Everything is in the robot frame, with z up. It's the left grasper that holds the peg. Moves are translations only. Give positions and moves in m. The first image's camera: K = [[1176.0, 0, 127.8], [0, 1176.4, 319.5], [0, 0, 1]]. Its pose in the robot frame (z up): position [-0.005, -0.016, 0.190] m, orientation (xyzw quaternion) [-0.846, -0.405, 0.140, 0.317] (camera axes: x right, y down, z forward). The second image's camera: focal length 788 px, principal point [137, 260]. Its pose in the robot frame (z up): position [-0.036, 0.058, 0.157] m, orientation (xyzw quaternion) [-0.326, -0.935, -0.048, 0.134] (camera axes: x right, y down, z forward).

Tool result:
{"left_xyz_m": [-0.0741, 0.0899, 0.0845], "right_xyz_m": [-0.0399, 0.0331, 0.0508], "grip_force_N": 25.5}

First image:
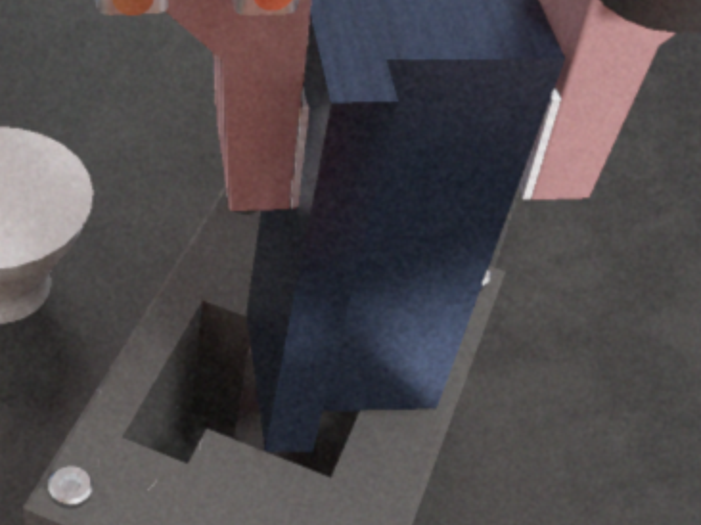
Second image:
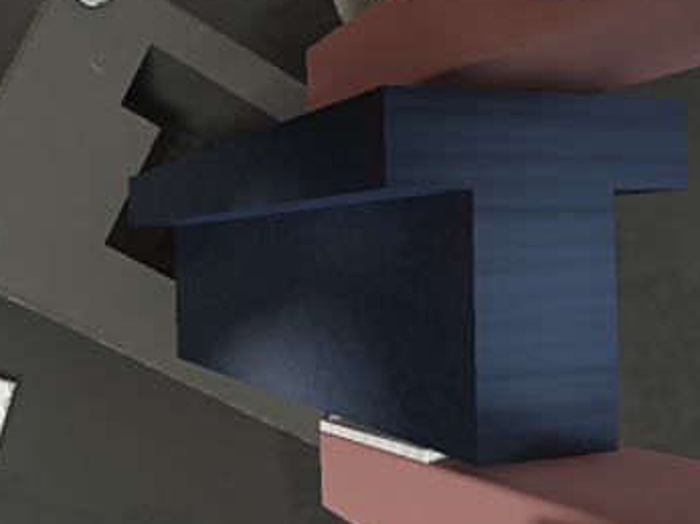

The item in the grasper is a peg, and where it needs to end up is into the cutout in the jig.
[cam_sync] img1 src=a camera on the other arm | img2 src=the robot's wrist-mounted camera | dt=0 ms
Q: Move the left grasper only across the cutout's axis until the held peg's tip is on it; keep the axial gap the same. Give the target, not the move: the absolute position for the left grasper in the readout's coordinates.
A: [-0.0809, 0.0769, 0.0845]
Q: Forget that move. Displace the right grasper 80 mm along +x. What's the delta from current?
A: [0.0800, 0.0000, 0.0000]
